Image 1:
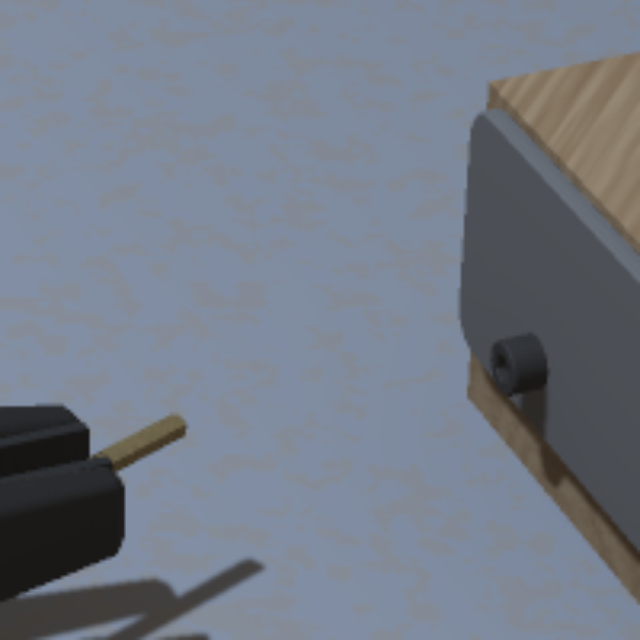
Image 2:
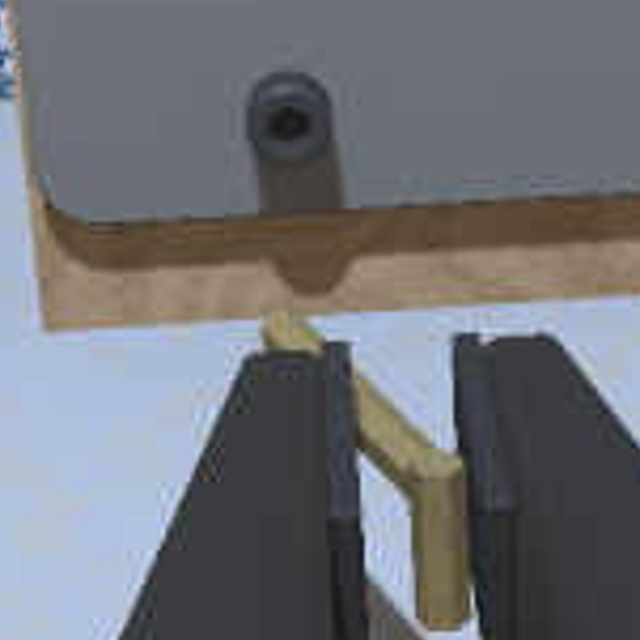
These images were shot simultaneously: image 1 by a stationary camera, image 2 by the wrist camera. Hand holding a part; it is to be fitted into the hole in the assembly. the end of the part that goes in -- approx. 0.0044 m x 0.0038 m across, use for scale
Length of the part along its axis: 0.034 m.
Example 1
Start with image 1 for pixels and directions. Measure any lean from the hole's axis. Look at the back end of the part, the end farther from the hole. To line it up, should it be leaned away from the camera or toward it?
Away
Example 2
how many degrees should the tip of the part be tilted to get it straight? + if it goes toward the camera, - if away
+17.6°
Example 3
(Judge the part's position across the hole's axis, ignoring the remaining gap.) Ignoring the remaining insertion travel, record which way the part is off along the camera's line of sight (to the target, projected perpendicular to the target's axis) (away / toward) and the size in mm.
Toward, 0.8 mm
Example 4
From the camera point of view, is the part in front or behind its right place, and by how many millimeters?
In front, 0.8 mm
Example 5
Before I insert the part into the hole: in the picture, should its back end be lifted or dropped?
Lifted
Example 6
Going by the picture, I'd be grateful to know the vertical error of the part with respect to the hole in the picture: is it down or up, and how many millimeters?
Up, 2.6 mm
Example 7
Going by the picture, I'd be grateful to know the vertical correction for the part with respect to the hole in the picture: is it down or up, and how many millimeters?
Down, 2.6 mm
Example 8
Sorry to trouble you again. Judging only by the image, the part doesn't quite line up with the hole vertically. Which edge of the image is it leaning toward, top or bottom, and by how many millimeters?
Top, 2.6 mm
